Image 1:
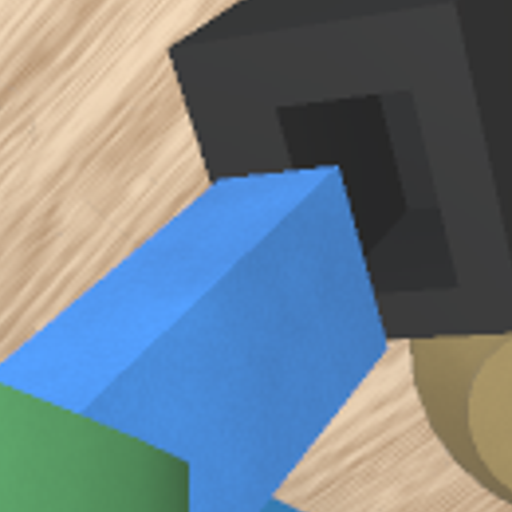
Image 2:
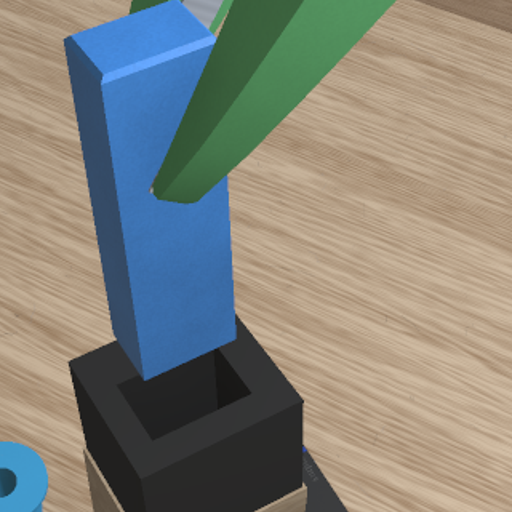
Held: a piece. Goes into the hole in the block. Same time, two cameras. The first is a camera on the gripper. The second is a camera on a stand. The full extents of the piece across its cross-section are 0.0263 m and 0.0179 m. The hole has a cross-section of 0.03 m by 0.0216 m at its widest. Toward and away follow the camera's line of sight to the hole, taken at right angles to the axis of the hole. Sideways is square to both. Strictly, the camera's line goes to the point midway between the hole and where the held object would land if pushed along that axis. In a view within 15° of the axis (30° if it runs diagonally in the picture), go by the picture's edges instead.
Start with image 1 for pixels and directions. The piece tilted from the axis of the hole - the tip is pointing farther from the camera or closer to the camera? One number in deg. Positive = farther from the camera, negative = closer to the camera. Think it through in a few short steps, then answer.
Tip at (308, 261)
30 mm back along its center line: (206, 366)
If it were straight, that would be at (207, 366)
The difference has a component of 0.4 px farther from the camera
At about 6.23 px/mm, that's 0.4 / 6.23 = 0.1 mm
Its rear end leans asin(0.1 / 30) = 0° that way
Answer: 0
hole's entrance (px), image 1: (368, 199)
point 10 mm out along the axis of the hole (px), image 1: (341, 226)
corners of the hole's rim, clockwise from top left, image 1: (275, 107), (411, 89), (459, 287), (329, 297)
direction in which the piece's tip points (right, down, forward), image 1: [0.36, -0.55, 0.75]
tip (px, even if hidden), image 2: (174, 339)
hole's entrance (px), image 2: (183, 389)
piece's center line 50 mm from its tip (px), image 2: (158, 195)
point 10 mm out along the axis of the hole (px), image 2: (181, 365)
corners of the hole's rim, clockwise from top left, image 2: (116, 385), (212, 341), (252, 393), (152, 441)
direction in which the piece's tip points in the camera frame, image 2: [0.04, 0.69, 0.72]
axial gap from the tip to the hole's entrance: 19.9 mm
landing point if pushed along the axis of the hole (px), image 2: (180, 388)
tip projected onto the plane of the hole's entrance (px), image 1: (364, 203)
